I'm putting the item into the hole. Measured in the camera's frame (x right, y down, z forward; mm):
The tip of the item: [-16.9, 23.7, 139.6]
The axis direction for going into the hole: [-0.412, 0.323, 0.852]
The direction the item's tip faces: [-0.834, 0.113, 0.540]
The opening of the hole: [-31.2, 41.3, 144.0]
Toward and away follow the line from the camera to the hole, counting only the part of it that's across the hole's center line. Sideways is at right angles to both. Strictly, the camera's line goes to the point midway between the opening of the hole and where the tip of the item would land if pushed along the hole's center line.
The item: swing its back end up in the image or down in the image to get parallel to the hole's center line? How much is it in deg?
Up, 19°
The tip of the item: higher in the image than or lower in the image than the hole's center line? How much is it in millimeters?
Higher, 9 mm
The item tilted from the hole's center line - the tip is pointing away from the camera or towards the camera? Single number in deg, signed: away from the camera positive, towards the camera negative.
-27
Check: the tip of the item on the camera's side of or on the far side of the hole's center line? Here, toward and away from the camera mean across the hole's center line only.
Far side
